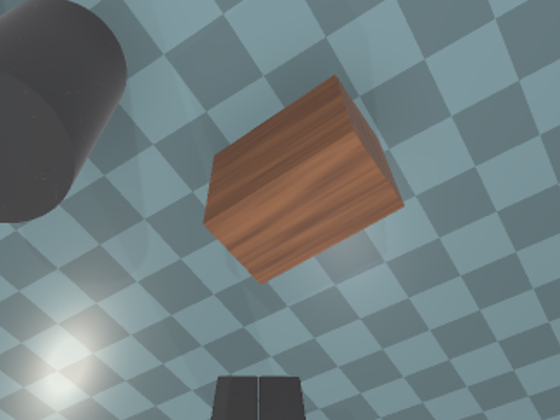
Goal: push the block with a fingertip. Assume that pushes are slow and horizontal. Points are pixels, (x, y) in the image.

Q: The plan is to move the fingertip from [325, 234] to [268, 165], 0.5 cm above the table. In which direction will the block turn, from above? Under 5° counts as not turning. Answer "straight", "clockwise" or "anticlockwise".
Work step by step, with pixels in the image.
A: In the image, it goes mostly up.
The center of mass is at [298, 178]. Projected to the push's height, it's at [295, 151].
The push's line passes left of the center of mass.
Pushing up, left of the center of mass, turns it clockwise.
Answer: clockwise
